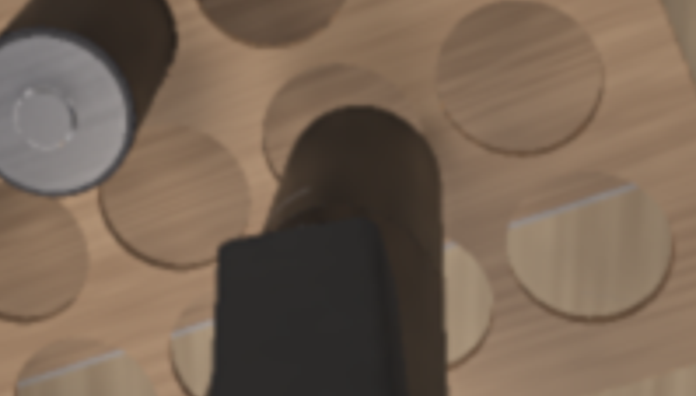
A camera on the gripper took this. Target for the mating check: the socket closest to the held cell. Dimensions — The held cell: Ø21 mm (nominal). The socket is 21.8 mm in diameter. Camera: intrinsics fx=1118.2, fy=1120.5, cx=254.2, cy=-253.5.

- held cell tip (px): [362, 182]
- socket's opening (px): [341, 140]
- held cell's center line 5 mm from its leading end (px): [360, 196]
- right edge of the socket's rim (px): [422, 149]
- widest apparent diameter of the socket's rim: 162 px
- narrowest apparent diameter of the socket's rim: 149 px
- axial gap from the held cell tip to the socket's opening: 1.5 mm
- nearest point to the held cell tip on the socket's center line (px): [340, 145]
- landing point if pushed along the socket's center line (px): [363, 176]
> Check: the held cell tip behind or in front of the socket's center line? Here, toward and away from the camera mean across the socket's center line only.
behind
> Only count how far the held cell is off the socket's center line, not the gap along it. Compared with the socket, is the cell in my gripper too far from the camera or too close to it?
It's too far from the camera.
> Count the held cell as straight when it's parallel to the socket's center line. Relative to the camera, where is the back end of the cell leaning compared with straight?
Toward the camera
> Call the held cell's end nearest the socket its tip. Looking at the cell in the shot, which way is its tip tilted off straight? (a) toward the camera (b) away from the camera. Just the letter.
b
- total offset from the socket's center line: 5.8 mm
